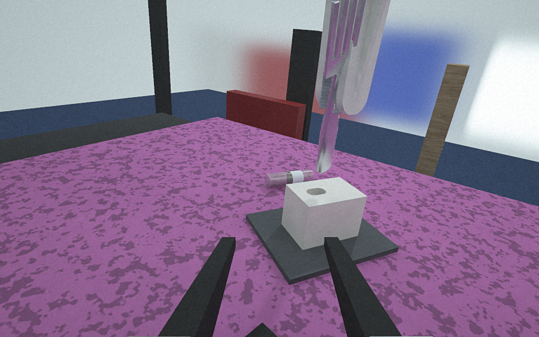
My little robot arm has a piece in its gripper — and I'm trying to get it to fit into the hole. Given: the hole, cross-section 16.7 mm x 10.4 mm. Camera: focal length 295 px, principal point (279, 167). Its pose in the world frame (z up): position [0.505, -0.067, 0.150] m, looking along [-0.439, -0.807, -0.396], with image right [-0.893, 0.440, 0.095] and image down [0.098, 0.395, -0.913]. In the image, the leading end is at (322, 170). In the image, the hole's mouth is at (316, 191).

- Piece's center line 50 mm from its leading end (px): (330, 123)
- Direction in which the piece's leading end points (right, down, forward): [0.02, 0.60, 0.80]
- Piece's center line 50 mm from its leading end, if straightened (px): (333, 105)
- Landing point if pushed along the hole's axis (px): (319, 191)

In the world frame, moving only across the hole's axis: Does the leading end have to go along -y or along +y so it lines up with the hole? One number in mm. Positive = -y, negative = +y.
0.2

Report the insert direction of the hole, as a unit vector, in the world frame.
[0.00, 0.00, -1.00]

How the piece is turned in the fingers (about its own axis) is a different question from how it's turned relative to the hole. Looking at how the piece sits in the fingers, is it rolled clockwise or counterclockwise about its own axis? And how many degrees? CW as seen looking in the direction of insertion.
Hard to tell from this view: somewhere between 27° clockwise and 0°. A closer look or another angle would help.

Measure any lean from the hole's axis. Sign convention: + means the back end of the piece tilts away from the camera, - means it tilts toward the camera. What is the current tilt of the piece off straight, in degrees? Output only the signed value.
-30

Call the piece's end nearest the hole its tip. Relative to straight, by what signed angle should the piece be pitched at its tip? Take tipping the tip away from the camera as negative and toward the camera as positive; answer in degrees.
+30°

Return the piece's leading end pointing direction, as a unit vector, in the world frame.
[-0.31, -0.40, -0.86]

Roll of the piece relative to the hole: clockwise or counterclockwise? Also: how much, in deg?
Hard to tell from this view: probably between 4° clockwise and 23° counterclockwise. I'd look again from closer, or from another side.

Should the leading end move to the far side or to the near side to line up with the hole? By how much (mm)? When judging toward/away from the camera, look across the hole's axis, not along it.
Near side, 1.5 mm

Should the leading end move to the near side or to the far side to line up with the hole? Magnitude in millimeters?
Near side, 1.5 mm

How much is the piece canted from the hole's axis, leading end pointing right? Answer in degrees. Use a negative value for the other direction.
0
